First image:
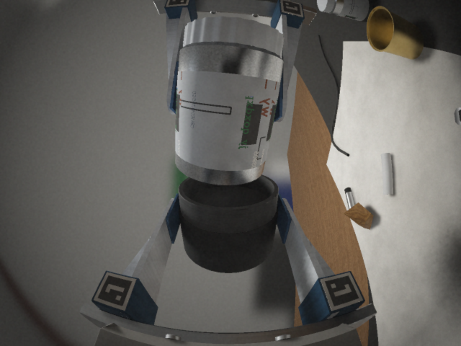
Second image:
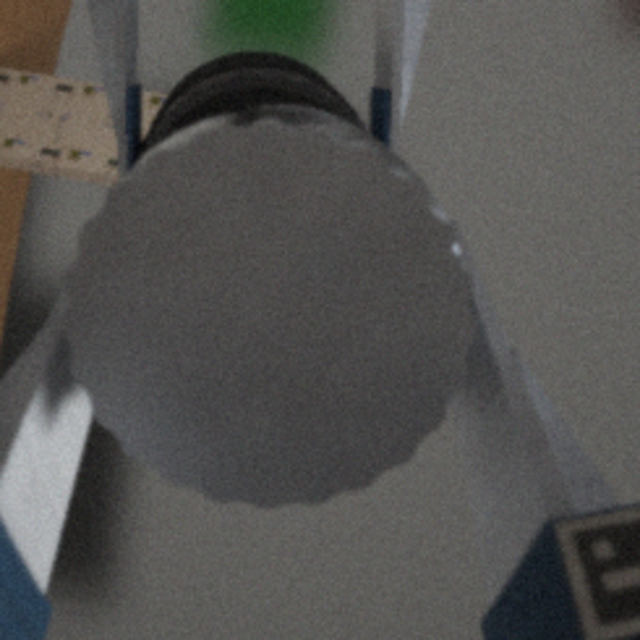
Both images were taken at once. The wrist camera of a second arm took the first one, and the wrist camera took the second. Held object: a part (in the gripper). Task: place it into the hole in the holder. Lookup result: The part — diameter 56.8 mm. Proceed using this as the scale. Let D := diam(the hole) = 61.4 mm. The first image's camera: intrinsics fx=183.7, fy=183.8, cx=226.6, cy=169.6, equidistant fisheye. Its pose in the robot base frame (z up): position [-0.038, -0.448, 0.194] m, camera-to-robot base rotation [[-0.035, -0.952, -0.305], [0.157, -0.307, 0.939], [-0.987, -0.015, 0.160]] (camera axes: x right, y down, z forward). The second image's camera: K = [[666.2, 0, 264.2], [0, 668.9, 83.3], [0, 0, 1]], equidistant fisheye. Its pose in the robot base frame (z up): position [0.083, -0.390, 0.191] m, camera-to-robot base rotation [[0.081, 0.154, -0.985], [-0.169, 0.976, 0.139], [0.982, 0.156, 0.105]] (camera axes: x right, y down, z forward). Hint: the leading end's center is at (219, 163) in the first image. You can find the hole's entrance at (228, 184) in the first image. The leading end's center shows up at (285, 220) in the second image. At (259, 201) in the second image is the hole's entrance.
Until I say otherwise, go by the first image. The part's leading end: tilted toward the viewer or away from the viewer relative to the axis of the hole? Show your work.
If it were straight, the part would be seen about 74° from end-on
It's seen about 64° from end-on
Its back end leans 74 - 64 = 10° toward the viewer, so its leading end points away from the viewer
So: Away

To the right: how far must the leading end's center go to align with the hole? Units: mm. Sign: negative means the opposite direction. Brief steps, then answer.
Leading end at (219, 163), hole at (228, 184)
Gap along the axis ≈ 14.5 mm
Pushed straight in, it lands at (220, 184)
Its miss has a component of 8.4 px to the left
Scale that way ≈ 1.49 px/mm
Offset = 8.4 / 1.49 = 5.6 mm
So: 5.6

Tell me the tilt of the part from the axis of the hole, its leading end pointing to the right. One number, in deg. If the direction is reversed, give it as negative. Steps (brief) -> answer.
Leading end at (219, 163)
50 mm back along its center line: (228, 84)
If it were straight, that would be at (218, 84)
The difference has a component of 9.4 px to the right
At about 1.71 px/mm, that's 9.4 / 1.71 = 5.5 mm
Its back end leans asin(5.5 / 50) = 6° that way, so its leading end points to the left
So: -6
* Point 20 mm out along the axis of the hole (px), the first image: (228, 155)
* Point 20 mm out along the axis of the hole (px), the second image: (263, 227)
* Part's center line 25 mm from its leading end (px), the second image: (281, 242)
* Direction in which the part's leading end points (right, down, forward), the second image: [0.06, 0.02, 1.00]
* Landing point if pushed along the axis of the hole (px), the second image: (281, 201)
